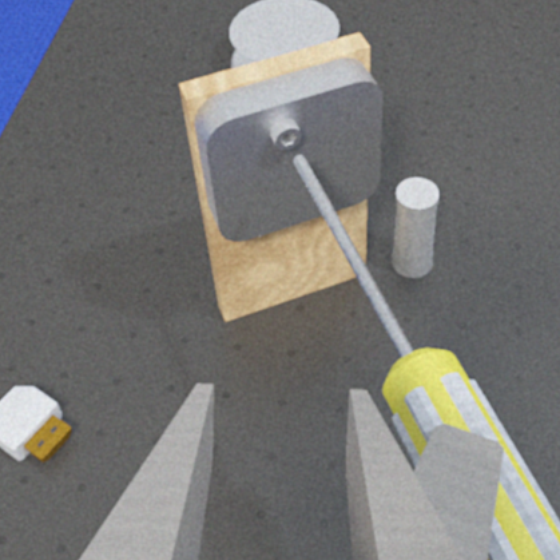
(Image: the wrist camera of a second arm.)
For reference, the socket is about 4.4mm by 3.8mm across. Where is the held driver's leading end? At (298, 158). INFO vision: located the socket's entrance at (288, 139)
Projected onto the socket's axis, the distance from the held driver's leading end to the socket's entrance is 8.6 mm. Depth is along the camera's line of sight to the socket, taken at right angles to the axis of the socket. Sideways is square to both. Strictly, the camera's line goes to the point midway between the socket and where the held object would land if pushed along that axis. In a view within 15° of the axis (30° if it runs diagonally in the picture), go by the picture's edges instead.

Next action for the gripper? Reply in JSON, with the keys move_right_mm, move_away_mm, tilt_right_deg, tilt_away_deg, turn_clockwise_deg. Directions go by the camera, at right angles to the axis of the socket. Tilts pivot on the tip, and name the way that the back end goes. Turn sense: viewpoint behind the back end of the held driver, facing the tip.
{"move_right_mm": 0.3, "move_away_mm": 0.1, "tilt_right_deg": 0, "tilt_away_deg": 0, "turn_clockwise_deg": 0}
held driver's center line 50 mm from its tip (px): (372, 290)
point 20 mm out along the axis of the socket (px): (314, 185)
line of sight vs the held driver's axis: 48 degrees
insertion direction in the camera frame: [-0.35, -0.67, 0.66]
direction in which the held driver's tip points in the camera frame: [-0.35, -0.67, 0.66]
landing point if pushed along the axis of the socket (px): (287, 139)
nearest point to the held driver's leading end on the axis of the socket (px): (299, 158)
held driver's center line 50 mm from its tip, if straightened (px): (372, 290)
